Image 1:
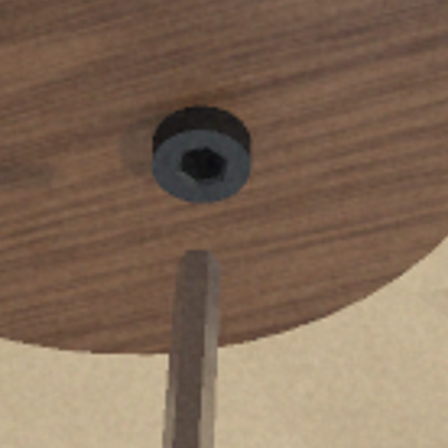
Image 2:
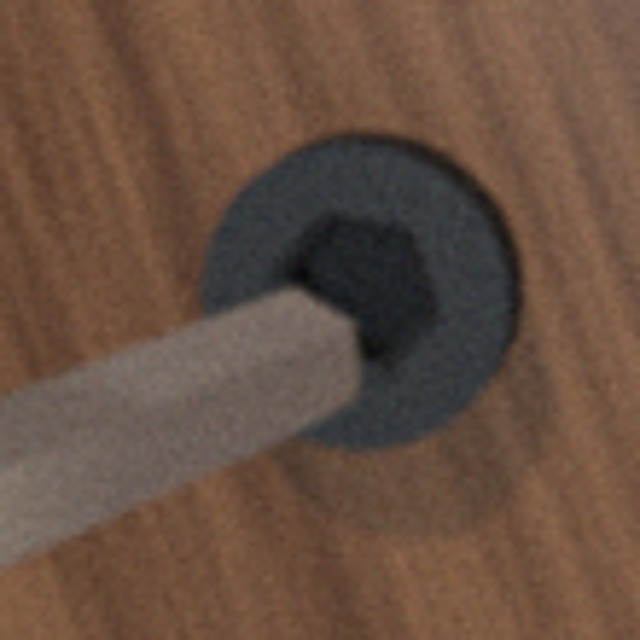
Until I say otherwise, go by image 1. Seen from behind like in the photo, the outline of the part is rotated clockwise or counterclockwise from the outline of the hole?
clockwise
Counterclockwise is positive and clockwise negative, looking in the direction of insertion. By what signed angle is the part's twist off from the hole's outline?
-16.9°
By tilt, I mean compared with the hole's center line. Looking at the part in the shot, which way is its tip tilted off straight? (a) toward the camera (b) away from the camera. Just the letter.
b
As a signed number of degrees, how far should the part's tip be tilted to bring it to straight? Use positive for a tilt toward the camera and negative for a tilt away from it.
+12.1°
